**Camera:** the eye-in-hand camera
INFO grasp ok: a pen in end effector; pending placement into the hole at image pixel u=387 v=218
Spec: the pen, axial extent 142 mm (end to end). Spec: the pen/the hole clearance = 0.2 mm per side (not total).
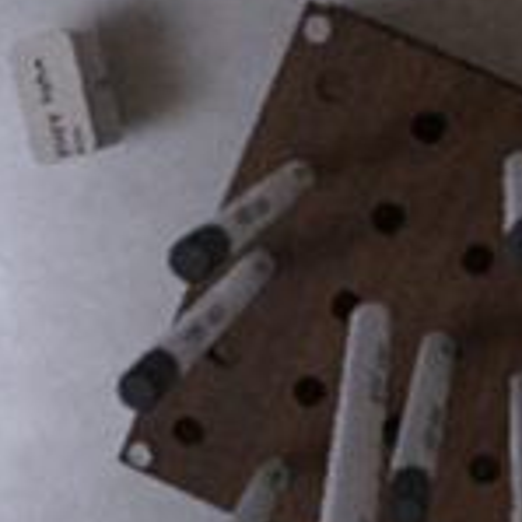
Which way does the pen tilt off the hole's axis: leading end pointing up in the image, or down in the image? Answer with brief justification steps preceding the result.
Leading end at (373, 301)
50 mm back along its center line: (361, 406)
If it were straight, that would be at (343, 367)
The difference has a component of 39.8 px down in the image
At about 5.54 px/mm, that's 39.8 / 5.54 = 7.2 mm
Its tail end leans asin(7.2 / 50) = 8° that way, so its leading end points up in the image
Answer: Up
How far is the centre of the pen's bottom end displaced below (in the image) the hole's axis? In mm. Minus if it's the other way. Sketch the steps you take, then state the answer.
Leading end at (373, 301), hole at (387, 218)
Gap along the axis ≈ 39.6 mm
Pushed straight in, it lands at (389, 264)
Its miss has a component of 45.9 px down in the image
Scale that way ≈ 4.07 px/mm
Offset = 45.9 / 4.07 = 11.3 mm
Answer: 11.3
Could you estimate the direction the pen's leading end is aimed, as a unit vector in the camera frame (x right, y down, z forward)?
[0.06, -0.31, 0.95]
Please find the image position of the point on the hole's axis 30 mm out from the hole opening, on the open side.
(375, 240)
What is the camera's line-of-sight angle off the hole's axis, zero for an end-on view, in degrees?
11 deg
